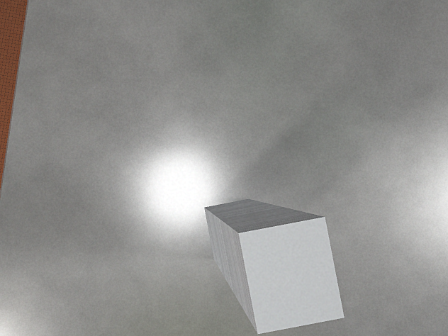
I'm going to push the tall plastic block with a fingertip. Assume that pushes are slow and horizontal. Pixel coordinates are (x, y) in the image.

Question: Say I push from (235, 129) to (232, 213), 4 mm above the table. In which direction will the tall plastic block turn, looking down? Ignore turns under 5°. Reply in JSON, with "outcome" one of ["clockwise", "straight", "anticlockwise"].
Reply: {"outcome": "straight"}
